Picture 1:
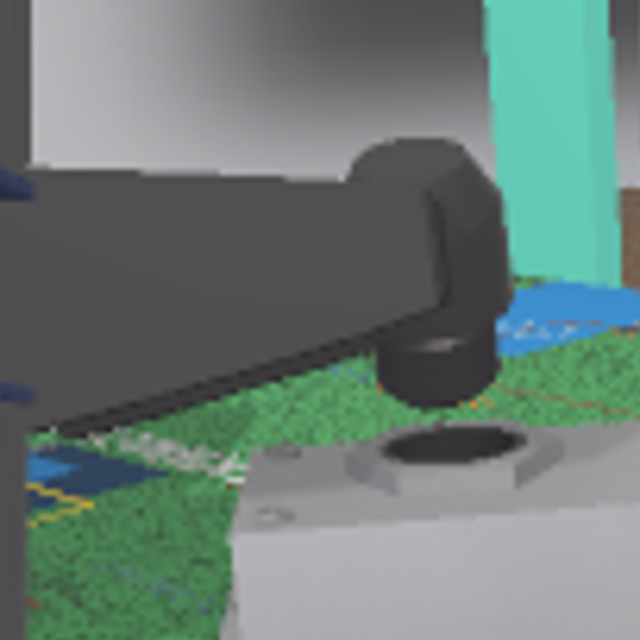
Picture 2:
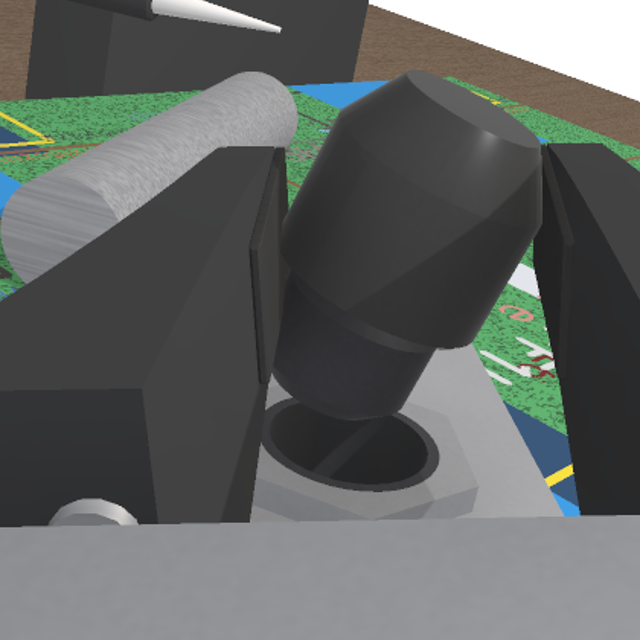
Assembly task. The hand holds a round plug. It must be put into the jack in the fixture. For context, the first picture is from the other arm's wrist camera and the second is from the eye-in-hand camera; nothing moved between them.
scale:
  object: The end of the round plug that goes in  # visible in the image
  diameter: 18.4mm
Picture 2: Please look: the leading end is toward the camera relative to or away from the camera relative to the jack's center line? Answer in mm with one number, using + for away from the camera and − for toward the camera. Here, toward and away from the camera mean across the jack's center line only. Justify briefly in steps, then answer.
Picture 2: leading end at [321, 384], jack at [349, 440]
Picture 1: leading end at [441, 388], jack at [453, 445]
Let g be the gap along the axis, d the offset away from picture 2's camera, and s the offset to the right in picture 2
s ≈ -4.5 mm
In picture 2 it looks 5.3 mm out along the axis: 0.87 g + 0.48 d + 0.01 s = 5.3
In picture 1 it looks -1.1 mm across the axis (right is positive): 0.97 d - 0.23 s = -1.1
Solving: g = 7.4 mm, d = -2.2 mm
Final answer: -2.2
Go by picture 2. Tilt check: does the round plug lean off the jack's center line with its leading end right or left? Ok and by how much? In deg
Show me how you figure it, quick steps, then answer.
Leading end at [321, 384]
30 mm back along its center line: [446, 157]
If it were straight, that would be at [374, 132]
The difference has a component of 76.2 px right
At about 9.5 px/mm, that's 76.2 / 9.5 = 8.0 mm
Its tail end leans asin(8.0 / 30) = 15° that way, so its leading end points left
Final answer: left, 15 deg
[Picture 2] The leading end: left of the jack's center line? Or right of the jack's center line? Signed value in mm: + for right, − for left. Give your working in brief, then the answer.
Leading end at [321, 384], jack at [349, 440]
Gap along the axis ≈ 7.4 mm
Pushed straight in, it lands at [309, 441]
Its miss has a component of 38.7 px left
Scale that way ≈ 8.67 px/mm
Offset = 38.7 / 8.67 = 4.5 mm
Final answer: -4.5
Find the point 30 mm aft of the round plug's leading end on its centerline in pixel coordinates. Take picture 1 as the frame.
[415, 200]
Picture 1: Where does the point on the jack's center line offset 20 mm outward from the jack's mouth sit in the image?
[442, 310]
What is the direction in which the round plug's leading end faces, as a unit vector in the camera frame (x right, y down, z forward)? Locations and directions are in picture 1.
[0.09, 0.82, 0.56]
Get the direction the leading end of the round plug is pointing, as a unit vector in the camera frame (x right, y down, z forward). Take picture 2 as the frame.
[-0.47, 0.84, 0.28]
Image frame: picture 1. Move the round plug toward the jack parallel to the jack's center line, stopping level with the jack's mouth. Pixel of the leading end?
[444, 437]
